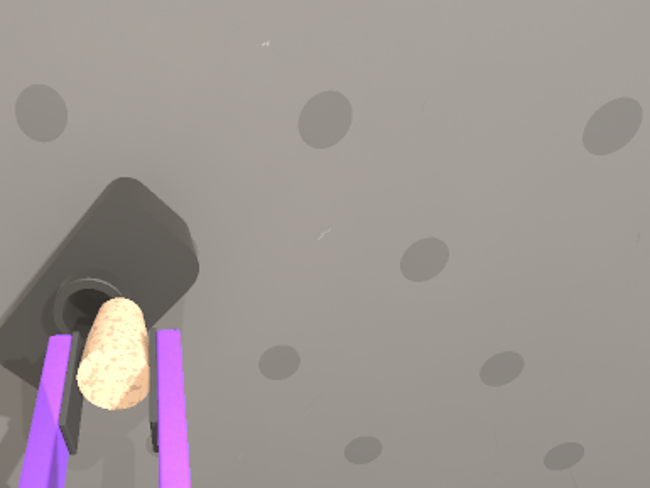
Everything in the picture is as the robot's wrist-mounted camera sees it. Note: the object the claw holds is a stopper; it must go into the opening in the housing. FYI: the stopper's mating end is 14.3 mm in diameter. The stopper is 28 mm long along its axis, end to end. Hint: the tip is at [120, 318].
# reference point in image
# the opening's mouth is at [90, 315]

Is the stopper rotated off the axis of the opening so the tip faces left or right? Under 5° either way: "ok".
ok
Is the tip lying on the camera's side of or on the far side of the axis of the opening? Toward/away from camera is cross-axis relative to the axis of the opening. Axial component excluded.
camera's side
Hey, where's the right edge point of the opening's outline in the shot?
[118, 320]
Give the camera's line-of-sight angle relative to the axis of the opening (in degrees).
27°
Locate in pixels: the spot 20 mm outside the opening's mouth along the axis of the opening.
[80, 353]
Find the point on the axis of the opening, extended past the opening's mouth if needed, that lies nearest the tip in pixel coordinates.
[88, 322]
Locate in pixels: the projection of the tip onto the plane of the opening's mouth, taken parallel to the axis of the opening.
[121, 312]
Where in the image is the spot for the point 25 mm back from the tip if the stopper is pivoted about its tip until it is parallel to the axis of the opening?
[113, 372]
